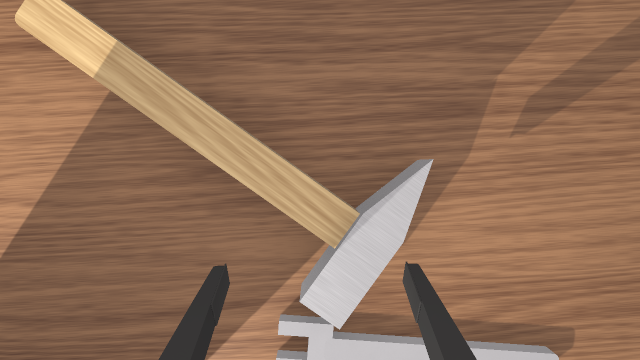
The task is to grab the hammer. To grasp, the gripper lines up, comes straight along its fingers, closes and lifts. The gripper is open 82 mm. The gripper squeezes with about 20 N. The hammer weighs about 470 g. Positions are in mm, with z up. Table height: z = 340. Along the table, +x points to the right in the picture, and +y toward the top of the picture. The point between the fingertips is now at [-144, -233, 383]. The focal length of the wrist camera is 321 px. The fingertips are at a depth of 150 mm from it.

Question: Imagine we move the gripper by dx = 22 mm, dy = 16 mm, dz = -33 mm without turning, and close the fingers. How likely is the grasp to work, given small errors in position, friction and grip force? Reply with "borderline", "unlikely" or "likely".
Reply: borderline
